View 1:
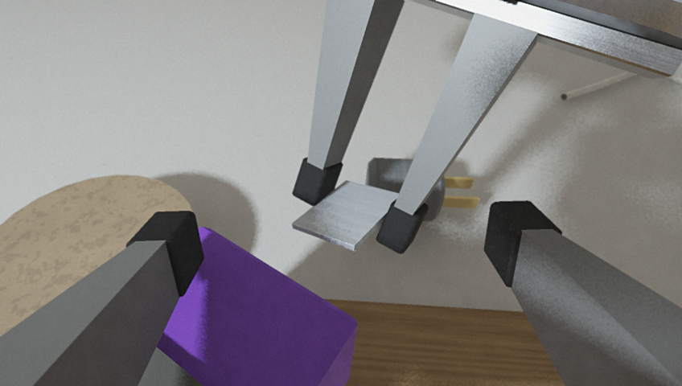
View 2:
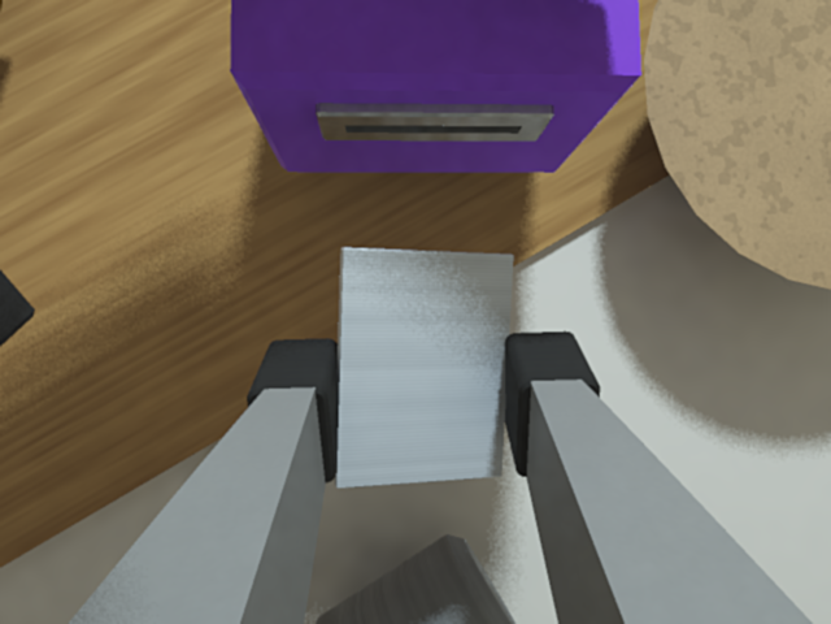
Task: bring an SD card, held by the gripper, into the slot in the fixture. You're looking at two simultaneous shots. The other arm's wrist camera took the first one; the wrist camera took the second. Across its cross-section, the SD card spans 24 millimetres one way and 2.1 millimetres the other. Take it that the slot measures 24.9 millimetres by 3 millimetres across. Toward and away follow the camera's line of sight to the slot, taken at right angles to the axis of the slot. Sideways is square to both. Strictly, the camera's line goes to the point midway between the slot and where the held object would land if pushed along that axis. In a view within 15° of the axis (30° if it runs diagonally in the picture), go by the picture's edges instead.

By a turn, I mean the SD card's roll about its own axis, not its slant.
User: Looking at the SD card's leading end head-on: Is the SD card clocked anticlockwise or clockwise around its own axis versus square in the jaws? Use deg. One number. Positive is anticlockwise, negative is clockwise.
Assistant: +17
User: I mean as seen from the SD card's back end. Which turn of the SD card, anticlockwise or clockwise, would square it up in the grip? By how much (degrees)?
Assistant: anticlockwise, 17°
